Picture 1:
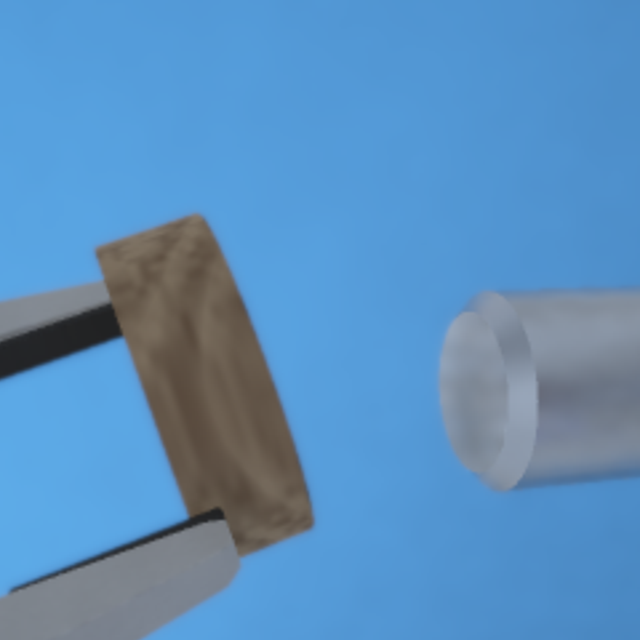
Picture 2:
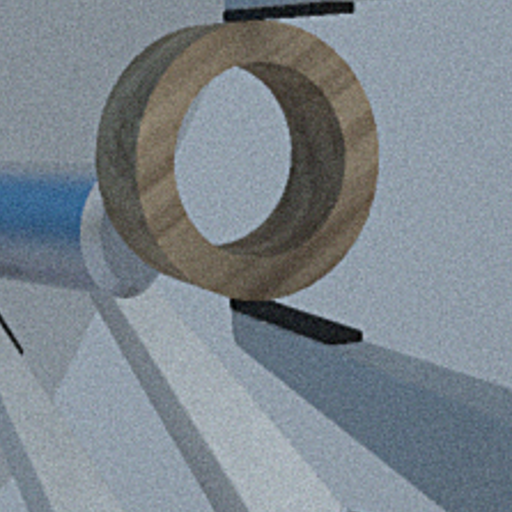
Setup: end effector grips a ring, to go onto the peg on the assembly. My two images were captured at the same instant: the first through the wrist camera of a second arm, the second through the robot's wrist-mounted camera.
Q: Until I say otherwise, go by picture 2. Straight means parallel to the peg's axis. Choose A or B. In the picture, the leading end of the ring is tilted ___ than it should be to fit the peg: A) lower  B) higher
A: B

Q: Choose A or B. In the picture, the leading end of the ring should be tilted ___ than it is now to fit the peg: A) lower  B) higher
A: A

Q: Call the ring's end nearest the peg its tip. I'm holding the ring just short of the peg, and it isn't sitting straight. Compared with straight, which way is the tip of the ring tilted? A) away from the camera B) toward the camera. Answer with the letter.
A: A

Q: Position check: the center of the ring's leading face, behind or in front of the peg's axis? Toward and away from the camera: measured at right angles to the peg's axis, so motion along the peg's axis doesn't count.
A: in front

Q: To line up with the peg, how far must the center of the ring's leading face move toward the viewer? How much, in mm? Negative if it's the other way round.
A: -6.6
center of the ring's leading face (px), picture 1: (254, 369)
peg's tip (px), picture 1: (471, 391)
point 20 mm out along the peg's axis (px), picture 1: (276, 404)
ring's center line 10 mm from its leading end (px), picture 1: (161, 404)
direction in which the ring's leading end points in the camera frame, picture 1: [0.92, -0.33, 0.21]
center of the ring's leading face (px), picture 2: (212, 153)
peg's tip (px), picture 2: (137, 232)
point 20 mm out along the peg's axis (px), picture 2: (251, 243)
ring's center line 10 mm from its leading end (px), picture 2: (257, 159)
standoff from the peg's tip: 18.3 mm
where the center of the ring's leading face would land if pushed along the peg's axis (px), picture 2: (110, 151)
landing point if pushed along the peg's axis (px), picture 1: (419, 360)

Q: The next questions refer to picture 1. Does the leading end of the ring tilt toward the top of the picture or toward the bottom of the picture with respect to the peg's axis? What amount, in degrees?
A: up, 17°
